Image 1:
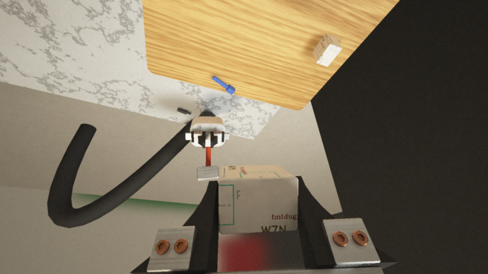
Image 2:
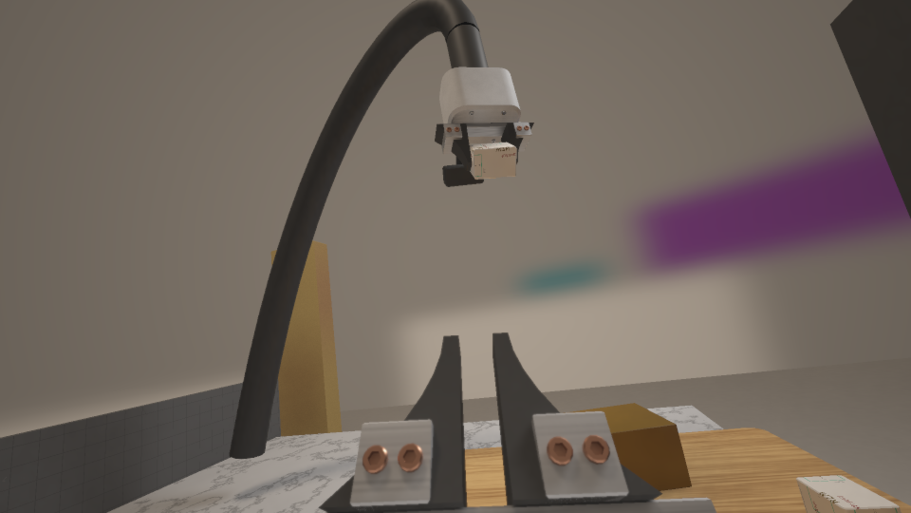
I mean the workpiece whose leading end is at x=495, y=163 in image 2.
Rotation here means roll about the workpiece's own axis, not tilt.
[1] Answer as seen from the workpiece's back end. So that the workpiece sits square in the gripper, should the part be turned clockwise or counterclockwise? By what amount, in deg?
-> Counterclockwise, 3°

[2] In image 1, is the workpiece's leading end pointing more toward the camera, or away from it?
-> Away

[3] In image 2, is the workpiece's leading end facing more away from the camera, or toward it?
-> Toward

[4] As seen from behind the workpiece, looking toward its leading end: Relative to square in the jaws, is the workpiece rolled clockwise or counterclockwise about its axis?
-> Clockwise

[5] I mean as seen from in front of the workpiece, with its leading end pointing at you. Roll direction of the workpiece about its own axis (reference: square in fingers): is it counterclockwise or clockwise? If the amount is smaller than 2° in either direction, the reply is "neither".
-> Counterclockwise
